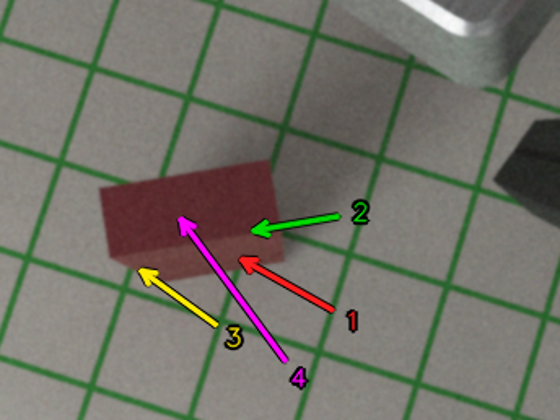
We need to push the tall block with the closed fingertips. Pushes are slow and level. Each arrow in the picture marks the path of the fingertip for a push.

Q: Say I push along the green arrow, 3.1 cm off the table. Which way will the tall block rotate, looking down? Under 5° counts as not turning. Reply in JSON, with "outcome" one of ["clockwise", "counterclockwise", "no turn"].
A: {"outcome": "no turn"}
